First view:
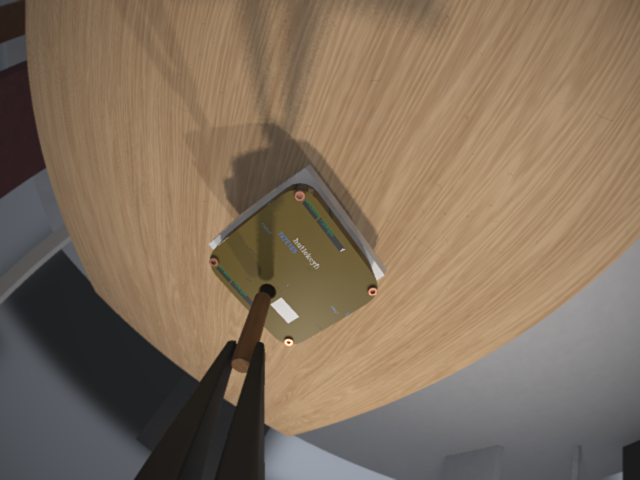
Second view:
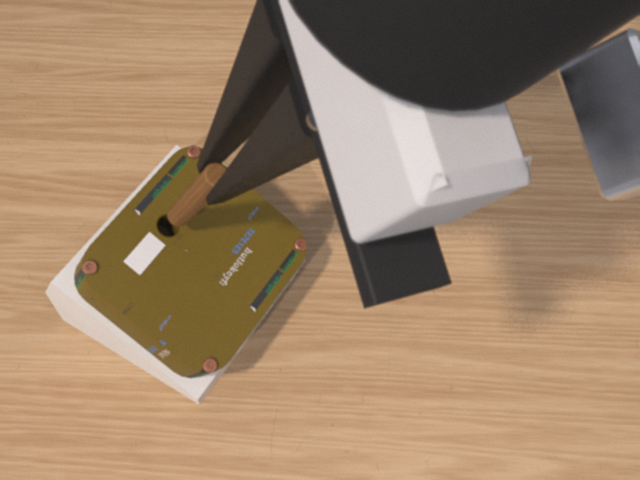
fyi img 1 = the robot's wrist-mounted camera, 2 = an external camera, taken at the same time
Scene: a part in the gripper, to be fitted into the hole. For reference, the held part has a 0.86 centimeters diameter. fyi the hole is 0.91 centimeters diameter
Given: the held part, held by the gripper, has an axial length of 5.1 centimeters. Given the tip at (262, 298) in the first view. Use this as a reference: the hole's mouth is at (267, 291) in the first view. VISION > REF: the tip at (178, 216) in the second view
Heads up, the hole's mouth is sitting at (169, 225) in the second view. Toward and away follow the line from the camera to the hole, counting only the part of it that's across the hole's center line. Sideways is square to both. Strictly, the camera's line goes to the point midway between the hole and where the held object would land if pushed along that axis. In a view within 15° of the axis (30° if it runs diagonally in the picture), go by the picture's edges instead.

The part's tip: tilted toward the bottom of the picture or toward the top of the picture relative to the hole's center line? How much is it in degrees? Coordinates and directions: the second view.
0.1° up

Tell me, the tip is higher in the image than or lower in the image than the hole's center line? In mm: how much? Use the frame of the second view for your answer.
1.0 mm higher
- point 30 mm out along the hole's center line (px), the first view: (257, 323)
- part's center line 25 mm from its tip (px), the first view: (253, 326)
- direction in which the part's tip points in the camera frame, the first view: [0.00, -0.33, 0.95]
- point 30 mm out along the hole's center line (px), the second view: (188, 203)
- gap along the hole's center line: 10.0 mm
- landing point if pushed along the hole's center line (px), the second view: (171, 223)
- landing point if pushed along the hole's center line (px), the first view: (266, 289)

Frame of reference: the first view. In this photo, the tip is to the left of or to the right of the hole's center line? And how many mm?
1.0 mm left
